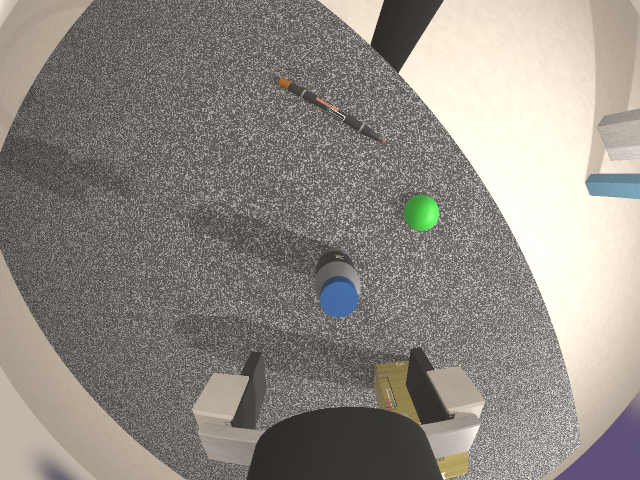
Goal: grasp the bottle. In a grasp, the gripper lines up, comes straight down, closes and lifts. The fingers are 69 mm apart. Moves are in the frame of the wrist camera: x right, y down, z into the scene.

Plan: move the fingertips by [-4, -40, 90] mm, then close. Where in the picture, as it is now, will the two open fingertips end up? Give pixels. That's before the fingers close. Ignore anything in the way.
[280, 269] and [370, 267]

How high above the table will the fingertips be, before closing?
85 mm

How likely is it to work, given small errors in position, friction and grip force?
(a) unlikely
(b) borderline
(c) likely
a

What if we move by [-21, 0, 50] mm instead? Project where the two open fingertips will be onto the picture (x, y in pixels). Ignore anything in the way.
[248, 334] and [353, 335]

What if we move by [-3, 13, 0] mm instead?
[260, 392] and [398, 389]
